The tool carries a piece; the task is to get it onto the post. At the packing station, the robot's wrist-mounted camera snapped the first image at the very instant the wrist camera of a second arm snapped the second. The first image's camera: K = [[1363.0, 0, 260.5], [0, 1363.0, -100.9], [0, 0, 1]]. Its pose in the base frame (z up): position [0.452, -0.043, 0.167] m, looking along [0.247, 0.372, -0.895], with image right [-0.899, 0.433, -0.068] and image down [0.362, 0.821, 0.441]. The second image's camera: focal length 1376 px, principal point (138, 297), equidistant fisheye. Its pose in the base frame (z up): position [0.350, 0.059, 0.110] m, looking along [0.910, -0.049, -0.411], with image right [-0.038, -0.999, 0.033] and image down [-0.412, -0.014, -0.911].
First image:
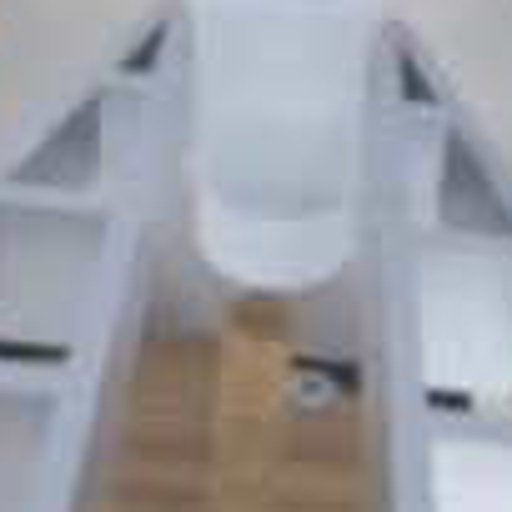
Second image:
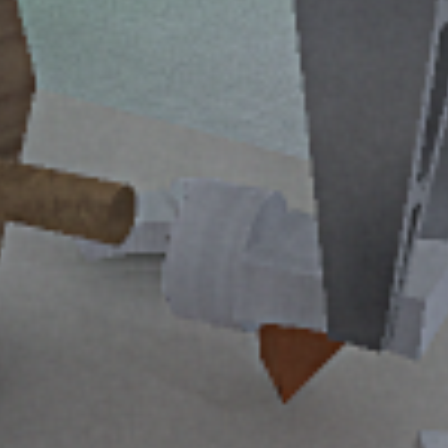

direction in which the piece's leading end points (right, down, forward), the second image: [-0.90, -0.20, 0.38]
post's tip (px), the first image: (261, 315)
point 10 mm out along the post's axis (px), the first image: (268, 246)

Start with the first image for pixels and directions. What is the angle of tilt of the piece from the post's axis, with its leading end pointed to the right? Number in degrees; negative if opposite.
3

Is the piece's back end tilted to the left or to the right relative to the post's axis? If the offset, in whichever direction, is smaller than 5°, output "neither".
neither
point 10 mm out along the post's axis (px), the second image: (195, 231)
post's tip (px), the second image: (122, 215)
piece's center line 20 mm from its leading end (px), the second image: (351, 280)
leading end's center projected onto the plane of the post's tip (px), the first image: (267, 304)
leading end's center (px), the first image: (275, 235)
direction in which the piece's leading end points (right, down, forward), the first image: [-0.03, 0.90, 0.44]
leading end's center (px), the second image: (192, 247)

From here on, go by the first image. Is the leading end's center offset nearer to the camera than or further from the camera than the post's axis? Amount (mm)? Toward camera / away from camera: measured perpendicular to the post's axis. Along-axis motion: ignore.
1.9 mm further
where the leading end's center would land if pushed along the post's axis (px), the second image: (119, 231)
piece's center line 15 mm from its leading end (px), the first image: (280, 124)

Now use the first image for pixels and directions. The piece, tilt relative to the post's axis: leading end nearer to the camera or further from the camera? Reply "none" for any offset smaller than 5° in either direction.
none
